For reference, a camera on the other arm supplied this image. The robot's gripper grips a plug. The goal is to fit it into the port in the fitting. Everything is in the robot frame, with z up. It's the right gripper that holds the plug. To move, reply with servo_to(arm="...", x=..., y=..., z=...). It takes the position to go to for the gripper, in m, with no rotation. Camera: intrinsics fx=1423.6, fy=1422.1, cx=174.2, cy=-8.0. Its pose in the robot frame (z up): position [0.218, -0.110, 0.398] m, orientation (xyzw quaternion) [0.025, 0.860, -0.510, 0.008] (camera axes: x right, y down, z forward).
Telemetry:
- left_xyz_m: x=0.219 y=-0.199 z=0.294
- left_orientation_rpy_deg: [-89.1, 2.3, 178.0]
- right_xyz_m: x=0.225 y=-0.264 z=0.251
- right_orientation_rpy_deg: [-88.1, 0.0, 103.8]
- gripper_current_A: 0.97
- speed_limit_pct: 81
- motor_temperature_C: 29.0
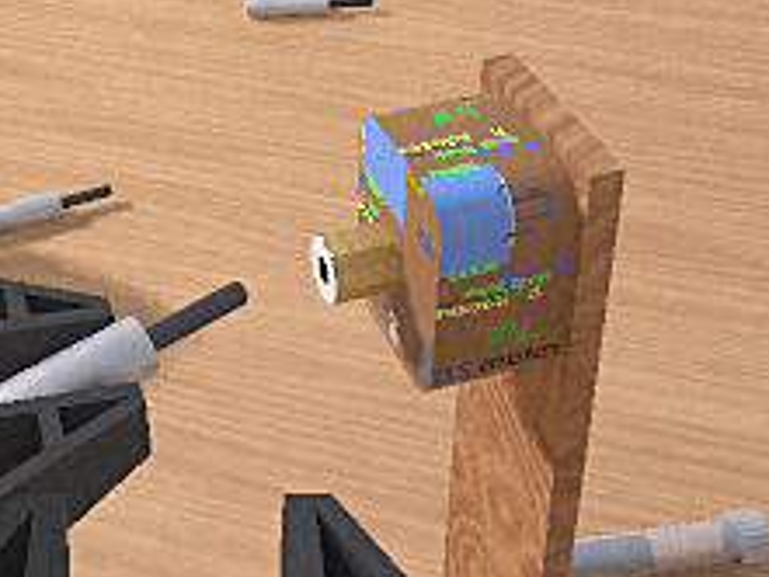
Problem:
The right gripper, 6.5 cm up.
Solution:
servo_to(arm="right", x=0.225, y=-0.264, z=0.316)
